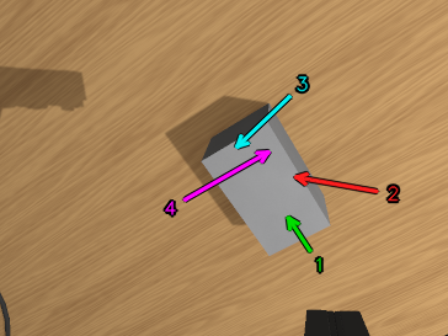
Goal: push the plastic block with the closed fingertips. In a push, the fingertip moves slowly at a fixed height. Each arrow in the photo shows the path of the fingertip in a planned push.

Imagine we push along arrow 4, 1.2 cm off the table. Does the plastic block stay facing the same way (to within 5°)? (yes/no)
no
